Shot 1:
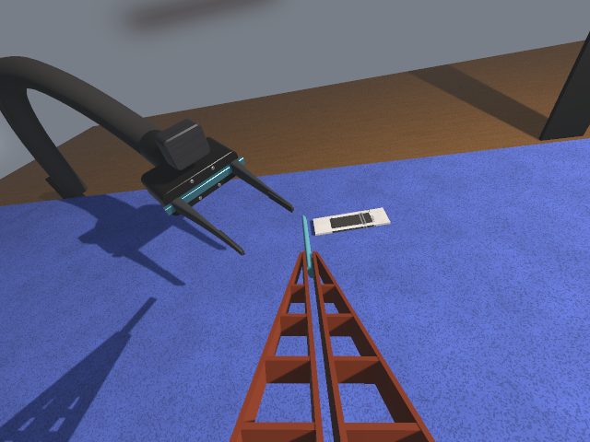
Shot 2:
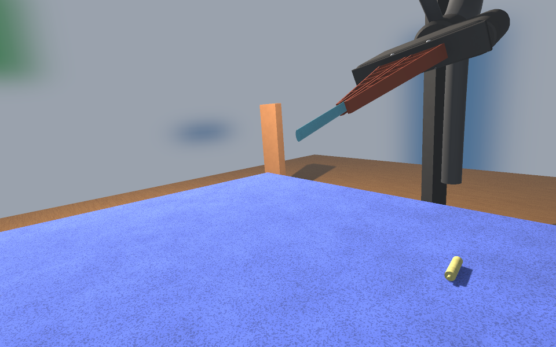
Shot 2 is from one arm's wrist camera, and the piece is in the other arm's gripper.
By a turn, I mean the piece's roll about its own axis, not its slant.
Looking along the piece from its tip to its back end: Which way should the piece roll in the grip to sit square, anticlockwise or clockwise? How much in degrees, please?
Anticlockwise, 19°
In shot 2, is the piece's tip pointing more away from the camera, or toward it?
Toward
